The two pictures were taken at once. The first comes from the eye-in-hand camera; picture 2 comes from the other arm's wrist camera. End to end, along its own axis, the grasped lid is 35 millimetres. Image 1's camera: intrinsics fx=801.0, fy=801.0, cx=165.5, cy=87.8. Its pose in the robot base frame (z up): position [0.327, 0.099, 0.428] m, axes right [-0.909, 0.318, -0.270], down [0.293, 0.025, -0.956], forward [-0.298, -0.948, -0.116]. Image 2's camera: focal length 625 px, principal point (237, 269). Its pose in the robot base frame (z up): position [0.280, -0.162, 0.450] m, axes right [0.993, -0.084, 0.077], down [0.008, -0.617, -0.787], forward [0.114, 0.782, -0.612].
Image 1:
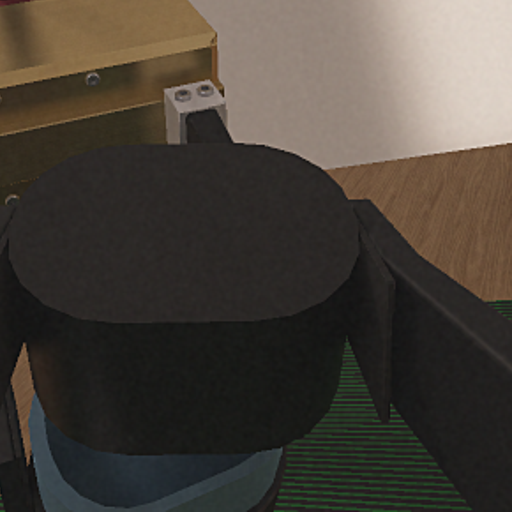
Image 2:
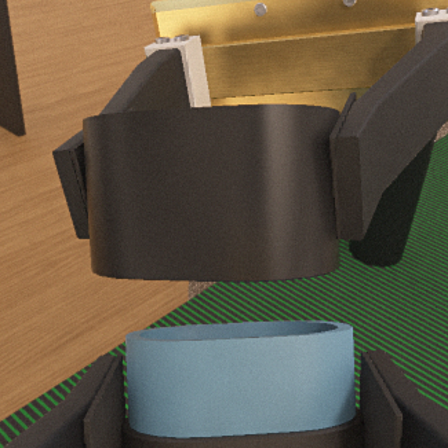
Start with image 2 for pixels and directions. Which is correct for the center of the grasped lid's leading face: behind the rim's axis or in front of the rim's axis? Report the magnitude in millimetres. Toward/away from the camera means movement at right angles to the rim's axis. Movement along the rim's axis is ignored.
In front, 1.6 mm

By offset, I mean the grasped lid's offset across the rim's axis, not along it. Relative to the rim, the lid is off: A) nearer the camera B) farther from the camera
A

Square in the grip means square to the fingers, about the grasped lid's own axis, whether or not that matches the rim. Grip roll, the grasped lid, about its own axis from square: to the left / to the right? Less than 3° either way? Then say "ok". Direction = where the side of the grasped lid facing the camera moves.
ok

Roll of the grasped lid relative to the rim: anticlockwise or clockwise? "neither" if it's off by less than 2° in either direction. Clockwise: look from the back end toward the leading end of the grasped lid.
Clockwise

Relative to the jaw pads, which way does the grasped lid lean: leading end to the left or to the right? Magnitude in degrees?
0°

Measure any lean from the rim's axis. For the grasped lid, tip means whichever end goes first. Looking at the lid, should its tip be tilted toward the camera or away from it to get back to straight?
toward

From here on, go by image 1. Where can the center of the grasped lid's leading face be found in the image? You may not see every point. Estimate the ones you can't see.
(185, 352)

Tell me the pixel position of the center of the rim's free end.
(161, 406)

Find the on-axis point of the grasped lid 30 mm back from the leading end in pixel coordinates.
(183, 240)

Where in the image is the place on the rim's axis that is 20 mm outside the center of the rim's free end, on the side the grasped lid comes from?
(164, 353)

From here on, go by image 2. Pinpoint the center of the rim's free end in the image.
(238, 329)

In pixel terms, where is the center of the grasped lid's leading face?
(215, 267)

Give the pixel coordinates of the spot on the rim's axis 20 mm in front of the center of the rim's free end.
(235, 246)

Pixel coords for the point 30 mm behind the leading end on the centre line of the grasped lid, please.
(211, 138)

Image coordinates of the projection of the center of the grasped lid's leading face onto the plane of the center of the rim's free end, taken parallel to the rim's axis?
(218, 331)

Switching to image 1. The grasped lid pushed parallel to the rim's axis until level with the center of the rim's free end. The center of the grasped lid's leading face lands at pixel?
(182, 391)
